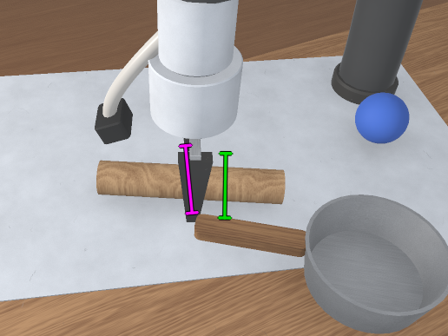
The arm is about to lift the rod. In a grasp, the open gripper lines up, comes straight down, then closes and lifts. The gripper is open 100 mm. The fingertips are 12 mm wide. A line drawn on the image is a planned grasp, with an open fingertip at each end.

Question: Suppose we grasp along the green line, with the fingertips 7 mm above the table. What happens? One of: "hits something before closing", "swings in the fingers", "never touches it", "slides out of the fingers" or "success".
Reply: success
